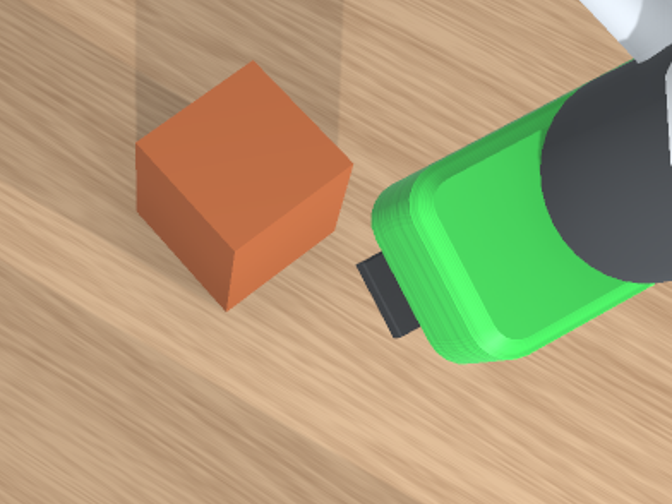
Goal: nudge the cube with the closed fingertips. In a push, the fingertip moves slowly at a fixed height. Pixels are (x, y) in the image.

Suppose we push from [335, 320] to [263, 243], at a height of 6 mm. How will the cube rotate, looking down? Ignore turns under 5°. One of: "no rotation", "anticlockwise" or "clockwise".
no rotation
